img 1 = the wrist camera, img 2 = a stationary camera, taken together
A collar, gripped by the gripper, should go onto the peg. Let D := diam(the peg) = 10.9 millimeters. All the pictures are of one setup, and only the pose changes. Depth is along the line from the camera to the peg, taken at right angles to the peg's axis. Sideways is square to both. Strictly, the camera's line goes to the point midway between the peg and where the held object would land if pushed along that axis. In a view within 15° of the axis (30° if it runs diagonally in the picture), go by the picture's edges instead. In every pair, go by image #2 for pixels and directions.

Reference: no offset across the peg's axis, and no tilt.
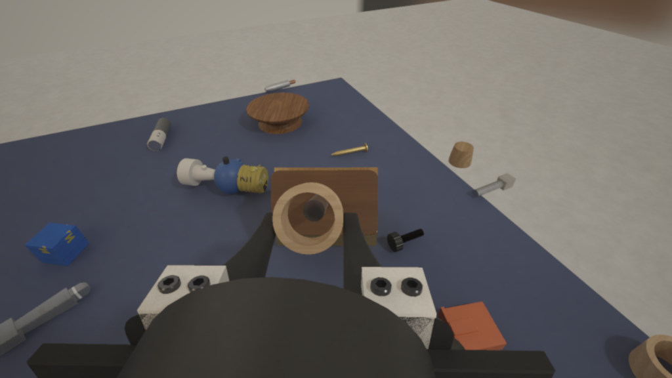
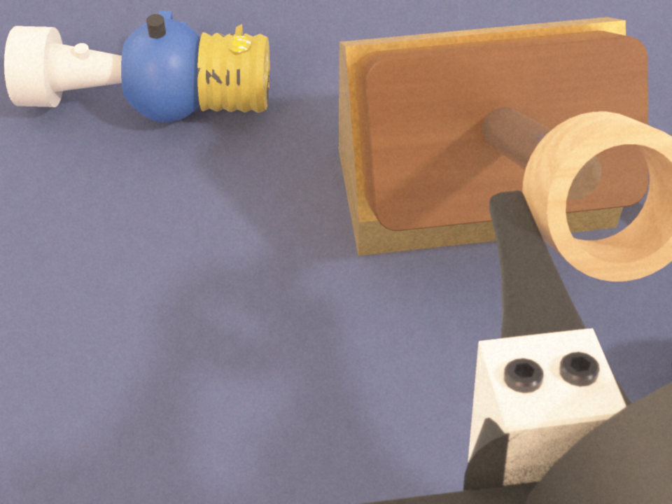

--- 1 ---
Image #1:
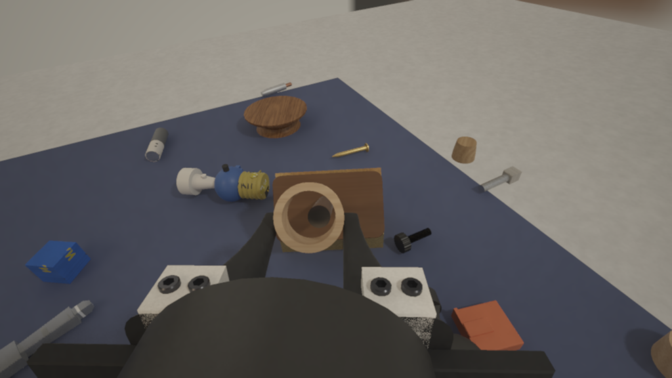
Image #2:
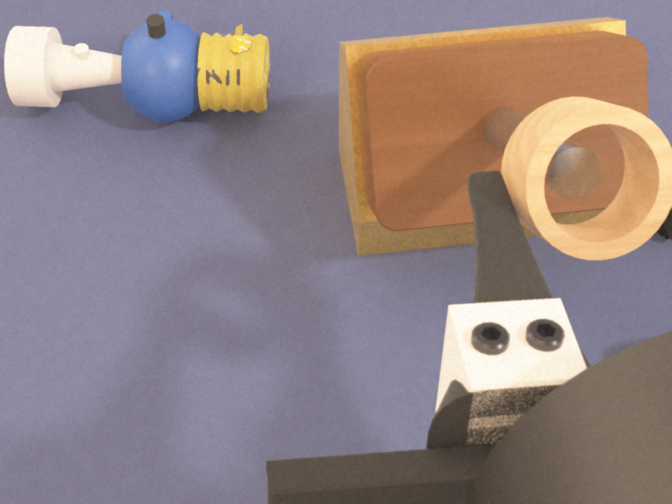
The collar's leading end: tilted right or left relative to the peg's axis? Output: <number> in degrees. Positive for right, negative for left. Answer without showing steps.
-2
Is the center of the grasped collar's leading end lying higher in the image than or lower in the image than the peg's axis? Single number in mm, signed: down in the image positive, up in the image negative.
-2
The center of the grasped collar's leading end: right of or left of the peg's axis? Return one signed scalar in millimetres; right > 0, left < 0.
-3
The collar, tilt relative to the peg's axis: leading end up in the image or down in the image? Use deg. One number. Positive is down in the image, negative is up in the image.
+2
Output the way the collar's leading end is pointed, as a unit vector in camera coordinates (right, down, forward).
[-0.14, -0.22, 0.97]

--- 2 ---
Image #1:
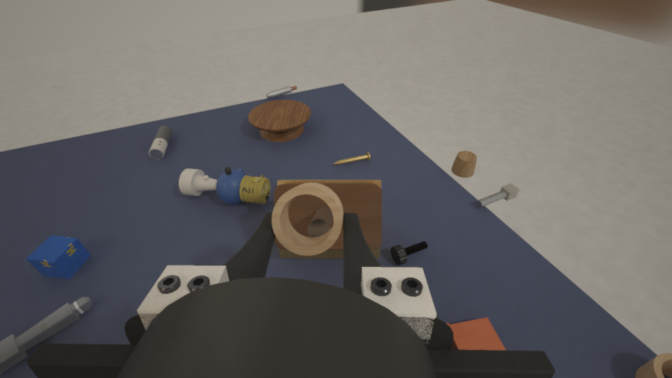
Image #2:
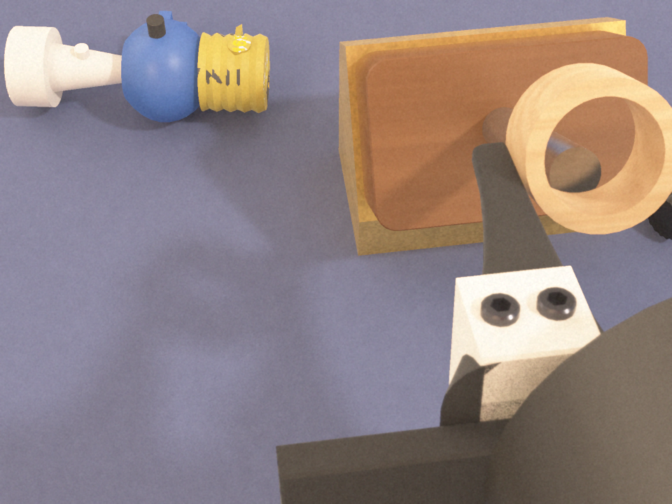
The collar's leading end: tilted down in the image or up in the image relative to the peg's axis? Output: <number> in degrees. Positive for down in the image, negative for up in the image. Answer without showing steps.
-3
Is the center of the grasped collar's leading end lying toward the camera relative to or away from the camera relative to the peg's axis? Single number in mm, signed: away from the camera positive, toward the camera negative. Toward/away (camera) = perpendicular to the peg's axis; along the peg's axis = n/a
-7
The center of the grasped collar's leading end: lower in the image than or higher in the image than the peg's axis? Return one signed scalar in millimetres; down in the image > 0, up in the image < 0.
-6
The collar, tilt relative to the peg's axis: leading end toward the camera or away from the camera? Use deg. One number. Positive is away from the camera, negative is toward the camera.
+1
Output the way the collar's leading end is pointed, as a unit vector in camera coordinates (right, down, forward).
[-0.07, -0.31, 0.95]

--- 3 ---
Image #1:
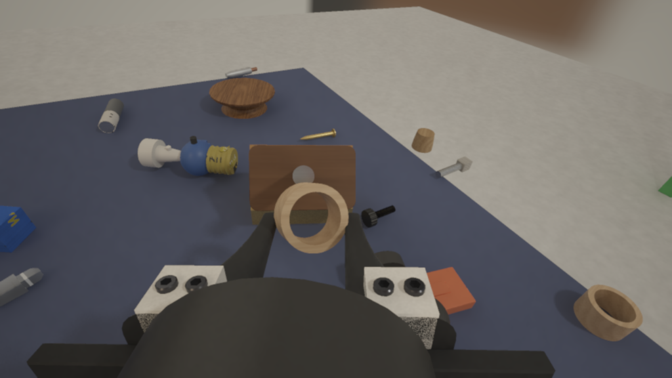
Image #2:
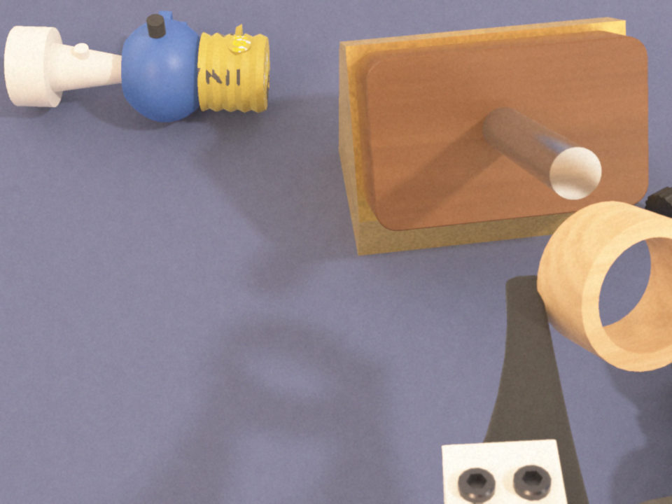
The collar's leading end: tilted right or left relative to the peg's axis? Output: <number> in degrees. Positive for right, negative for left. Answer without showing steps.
-12
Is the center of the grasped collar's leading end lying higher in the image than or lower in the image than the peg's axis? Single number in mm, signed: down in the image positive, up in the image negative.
+17
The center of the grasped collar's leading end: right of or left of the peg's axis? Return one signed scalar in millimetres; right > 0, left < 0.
+2
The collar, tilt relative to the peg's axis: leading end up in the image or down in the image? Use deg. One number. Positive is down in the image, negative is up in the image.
+1
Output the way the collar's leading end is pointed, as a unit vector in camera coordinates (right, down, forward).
[-0.32, -0.23, 0.92]

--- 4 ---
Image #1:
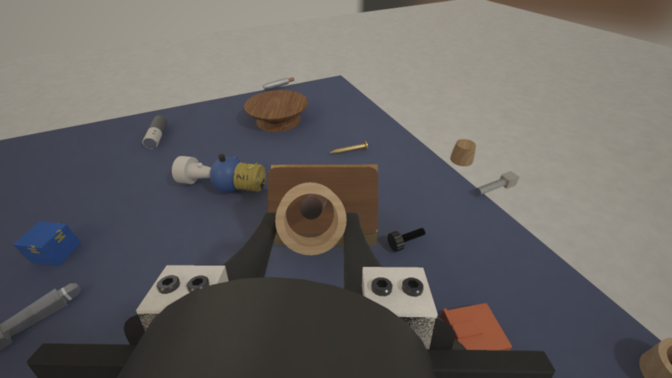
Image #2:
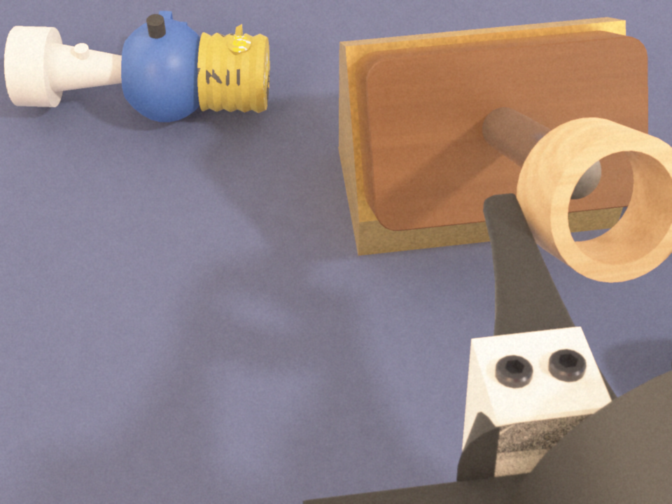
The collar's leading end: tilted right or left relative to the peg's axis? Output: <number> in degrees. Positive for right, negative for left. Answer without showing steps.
-7
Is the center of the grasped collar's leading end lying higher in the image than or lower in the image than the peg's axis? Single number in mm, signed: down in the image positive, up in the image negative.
+2
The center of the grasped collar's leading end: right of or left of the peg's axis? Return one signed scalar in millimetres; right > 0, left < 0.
0
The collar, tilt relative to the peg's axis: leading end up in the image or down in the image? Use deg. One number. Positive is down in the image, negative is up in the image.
-1
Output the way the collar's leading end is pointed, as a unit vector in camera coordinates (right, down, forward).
[-0.23, -0.28, 0.93]
